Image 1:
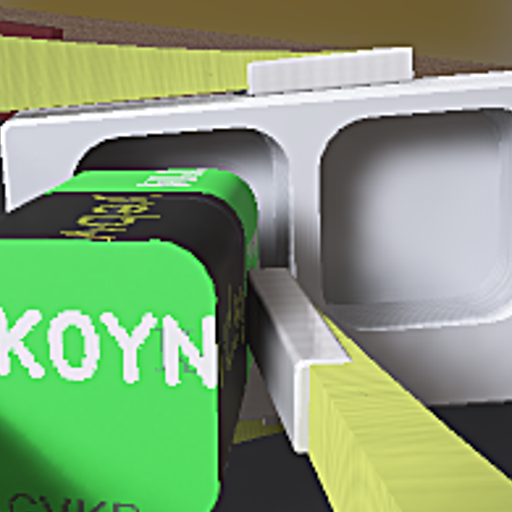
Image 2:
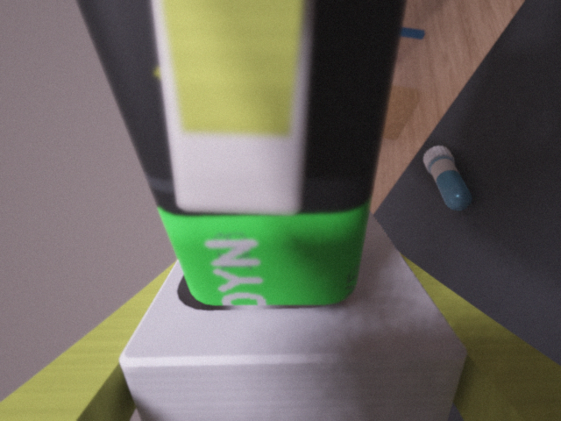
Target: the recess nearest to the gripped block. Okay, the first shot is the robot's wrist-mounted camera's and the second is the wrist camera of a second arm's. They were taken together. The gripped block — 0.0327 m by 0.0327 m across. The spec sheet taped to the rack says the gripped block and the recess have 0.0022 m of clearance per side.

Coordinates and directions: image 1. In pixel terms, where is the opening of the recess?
[184, 240]
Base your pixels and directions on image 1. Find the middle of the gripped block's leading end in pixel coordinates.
[156, 269]
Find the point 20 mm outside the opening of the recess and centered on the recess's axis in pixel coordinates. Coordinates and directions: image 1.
[198, 270]
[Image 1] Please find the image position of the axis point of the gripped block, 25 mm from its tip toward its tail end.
[121, 315]
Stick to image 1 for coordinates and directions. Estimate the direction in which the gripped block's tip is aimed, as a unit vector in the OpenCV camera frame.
[0.27, -0.20, 0.94]
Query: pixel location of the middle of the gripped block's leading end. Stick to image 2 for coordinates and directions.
[274, 241]
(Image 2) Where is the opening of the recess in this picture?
[265, 256]
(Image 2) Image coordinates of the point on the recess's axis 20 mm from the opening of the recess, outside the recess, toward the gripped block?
[260, 180]
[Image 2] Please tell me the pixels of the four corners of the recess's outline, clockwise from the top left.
[208, 226], [329, 222], [357, 306], [164, 311]
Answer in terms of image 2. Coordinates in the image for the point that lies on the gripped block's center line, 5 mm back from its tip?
[272, 224]
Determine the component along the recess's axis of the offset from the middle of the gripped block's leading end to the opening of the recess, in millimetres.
7.4
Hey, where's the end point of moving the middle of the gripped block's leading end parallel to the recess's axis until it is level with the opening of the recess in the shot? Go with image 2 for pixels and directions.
[275, 269]
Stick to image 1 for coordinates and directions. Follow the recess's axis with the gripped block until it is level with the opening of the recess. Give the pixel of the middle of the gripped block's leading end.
[153, 258]
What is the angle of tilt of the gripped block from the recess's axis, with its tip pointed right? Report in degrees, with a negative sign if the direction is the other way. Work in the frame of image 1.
15
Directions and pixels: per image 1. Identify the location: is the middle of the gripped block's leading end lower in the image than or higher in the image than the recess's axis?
lower
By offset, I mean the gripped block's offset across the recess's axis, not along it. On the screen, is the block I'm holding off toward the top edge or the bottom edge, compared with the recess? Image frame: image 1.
bottom
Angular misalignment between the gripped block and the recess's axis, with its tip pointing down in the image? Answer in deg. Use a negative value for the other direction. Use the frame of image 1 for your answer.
-1
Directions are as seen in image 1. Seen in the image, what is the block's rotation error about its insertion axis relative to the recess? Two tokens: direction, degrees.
clockwise 2
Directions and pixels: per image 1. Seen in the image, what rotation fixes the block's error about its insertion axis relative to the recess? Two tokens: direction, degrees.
anticlockwise 2
